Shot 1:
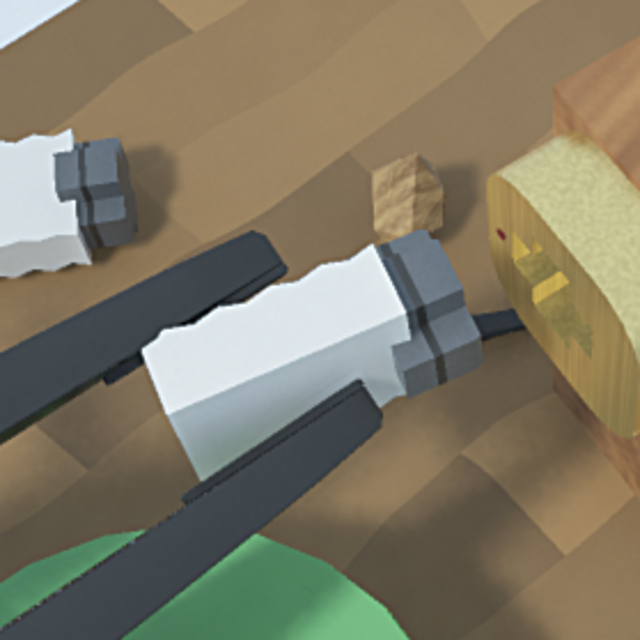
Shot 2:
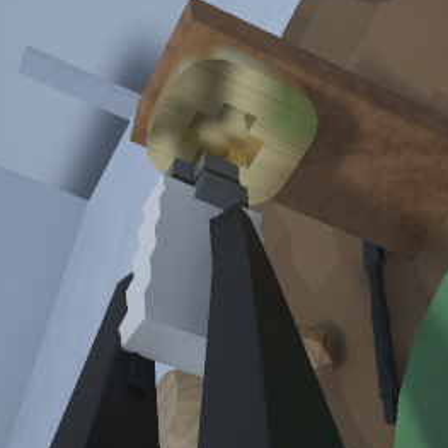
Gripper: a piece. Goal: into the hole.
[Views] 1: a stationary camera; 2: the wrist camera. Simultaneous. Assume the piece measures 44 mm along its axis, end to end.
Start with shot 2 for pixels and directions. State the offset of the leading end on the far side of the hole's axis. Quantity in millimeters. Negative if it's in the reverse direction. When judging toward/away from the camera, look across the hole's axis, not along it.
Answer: 4.7
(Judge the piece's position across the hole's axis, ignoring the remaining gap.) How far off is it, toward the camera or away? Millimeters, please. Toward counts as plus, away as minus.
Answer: -4.7 mm
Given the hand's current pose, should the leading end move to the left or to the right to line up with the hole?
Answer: right
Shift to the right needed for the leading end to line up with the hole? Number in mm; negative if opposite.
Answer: 6.0
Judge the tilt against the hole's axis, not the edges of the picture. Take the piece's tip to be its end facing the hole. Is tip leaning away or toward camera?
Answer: toward
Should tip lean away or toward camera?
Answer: away
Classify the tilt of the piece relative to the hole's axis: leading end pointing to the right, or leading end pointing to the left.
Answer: right
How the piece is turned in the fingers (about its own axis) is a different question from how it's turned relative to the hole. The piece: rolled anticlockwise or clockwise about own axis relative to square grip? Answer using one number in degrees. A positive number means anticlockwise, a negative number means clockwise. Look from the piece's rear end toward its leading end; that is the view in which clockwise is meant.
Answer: 26
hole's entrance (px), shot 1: x=551, y=295
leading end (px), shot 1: x=454, y=295
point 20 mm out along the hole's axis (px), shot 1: x=441, y=364
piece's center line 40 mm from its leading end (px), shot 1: x=199, y=404
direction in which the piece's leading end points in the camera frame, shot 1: [0.89, -0.38, 0.24]
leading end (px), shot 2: x=203, y=183
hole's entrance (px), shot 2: x=222, y=140
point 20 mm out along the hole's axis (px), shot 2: x=227, y=183
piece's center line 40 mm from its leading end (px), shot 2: x=194, y=332
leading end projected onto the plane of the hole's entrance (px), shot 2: x=202, y=157
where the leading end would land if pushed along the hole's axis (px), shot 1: x=525, y=253
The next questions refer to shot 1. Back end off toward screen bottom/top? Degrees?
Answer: Toward screen top, 8°
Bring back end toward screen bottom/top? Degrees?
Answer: Toward screen bottom, 8°
